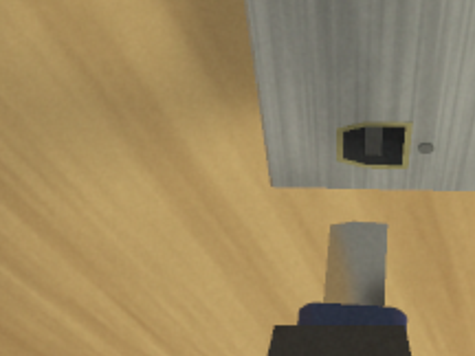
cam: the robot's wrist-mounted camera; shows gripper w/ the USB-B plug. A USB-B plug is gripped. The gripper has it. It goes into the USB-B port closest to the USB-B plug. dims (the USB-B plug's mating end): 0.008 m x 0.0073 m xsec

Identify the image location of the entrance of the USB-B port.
[373, 145]
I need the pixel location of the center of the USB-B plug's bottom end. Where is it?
[358, 236]
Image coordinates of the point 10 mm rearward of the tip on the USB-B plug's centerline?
[353, 306]
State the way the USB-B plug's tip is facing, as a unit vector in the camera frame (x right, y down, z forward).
[0.05, -0.84, 0.54]
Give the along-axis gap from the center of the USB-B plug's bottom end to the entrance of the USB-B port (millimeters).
8 mm
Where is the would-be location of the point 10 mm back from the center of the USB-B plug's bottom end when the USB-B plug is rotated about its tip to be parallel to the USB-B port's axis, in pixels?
[356, 306]
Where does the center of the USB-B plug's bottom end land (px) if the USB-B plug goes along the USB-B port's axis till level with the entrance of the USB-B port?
[359, 185]
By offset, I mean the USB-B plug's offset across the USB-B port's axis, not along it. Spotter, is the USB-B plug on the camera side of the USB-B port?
No
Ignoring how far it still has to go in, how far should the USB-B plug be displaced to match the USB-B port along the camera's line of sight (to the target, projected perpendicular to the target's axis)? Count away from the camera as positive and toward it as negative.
-9 mm
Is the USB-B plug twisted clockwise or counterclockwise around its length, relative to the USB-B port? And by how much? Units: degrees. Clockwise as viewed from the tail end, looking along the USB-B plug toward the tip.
Clockwise, 1 degree
